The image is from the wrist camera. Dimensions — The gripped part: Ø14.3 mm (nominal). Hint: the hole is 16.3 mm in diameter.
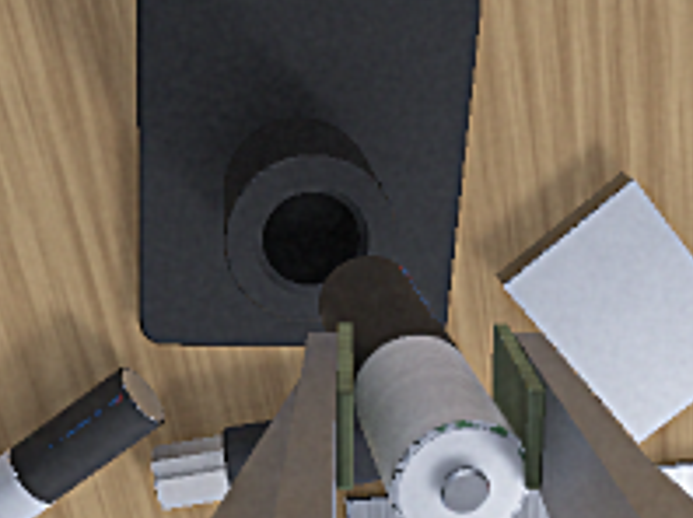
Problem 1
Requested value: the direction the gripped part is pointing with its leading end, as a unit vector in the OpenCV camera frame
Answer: [-0.17, -0.36, 0.92]
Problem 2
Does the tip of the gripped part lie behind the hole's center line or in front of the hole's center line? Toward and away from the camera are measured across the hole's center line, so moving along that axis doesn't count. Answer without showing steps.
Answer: Behind
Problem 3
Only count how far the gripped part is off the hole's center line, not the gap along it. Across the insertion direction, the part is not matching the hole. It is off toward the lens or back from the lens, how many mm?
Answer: Back from the lens, 3 mm.
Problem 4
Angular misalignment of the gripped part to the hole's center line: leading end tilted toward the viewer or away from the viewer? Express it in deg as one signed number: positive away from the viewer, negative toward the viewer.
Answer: -1
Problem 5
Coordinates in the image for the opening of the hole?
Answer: x=312, y=242
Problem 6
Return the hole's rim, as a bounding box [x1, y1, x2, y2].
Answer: [262, 194, 360, 287]
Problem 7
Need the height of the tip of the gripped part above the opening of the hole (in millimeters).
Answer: 24 mm
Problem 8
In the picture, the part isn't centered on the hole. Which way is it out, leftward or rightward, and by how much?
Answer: Rightward, 5 mm
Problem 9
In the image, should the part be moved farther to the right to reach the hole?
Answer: No
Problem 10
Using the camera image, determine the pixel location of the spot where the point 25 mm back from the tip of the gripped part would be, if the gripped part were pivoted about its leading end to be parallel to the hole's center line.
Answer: x=394, y=377
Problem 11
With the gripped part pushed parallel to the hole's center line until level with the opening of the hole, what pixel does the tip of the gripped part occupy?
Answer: x=347, y=248
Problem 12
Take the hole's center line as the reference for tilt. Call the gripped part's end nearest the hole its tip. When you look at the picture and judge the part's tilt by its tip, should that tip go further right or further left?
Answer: The tip should go further right.
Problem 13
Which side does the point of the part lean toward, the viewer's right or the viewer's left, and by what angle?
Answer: The viewer's left, 3°
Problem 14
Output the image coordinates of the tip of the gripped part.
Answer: x=367, y=301
